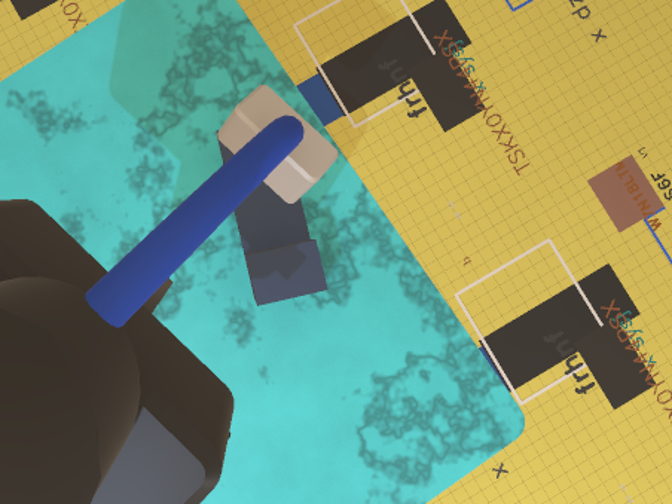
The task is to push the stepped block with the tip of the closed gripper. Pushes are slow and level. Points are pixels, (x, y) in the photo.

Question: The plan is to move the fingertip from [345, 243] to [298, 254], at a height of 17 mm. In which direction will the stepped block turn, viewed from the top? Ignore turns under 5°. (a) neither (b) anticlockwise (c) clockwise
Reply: c
